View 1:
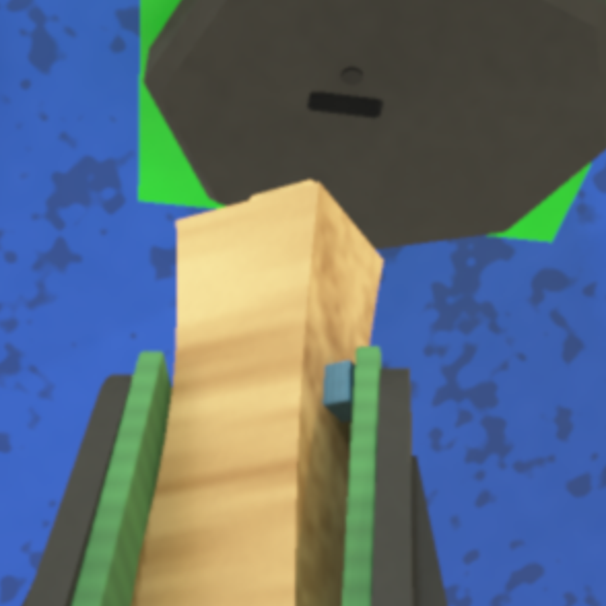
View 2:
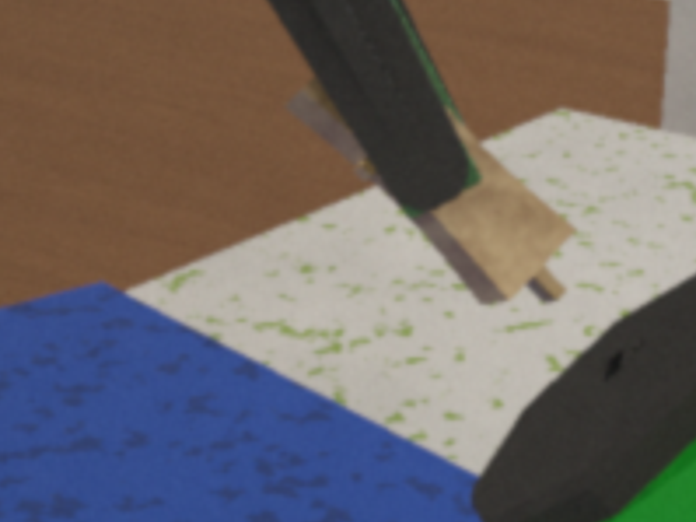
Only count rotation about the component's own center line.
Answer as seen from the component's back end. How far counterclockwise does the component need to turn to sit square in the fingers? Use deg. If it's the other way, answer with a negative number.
-21

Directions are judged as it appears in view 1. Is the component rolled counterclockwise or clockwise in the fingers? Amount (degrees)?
counterclockwise, 21 deg

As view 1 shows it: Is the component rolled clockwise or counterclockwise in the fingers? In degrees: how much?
counterclockwise, 21 deg
